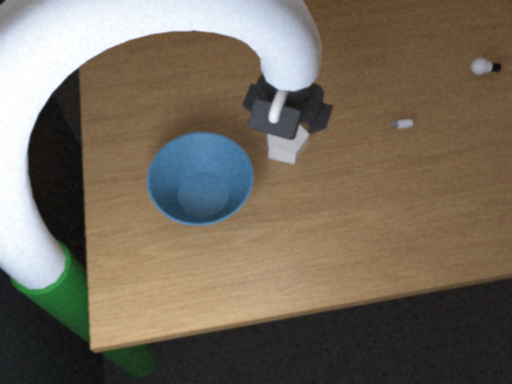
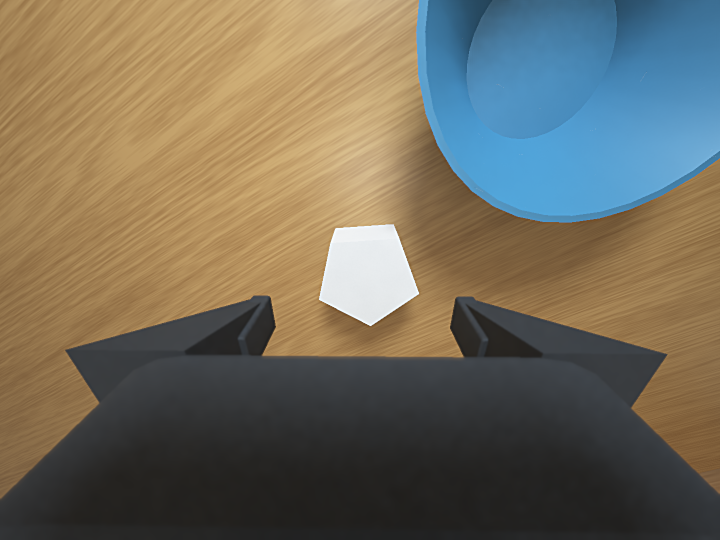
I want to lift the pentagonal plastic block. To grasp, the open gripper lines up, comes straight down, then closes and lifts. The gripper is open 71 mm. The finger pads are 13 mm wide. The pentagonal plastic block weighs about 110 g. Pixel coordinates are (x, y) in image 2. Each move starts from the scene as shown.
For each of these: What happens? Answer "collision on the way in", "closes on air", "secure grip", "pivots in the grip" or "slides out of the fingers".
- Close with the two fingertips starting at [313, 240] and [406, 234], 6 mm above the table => secure grip
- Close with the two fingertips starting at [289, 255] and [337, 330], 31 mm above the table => slides out of the fingers
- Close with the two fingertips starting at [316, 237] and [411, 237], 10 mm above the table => secure grip
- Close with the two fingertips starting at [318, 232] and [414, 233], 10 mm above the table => secure grip
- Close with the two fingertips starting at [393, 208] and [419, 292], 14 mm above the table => secure grip
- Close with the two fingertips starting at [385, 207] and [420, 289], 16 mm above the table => secure grip
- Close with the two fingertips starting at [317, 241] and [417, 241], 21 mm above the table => secure grip
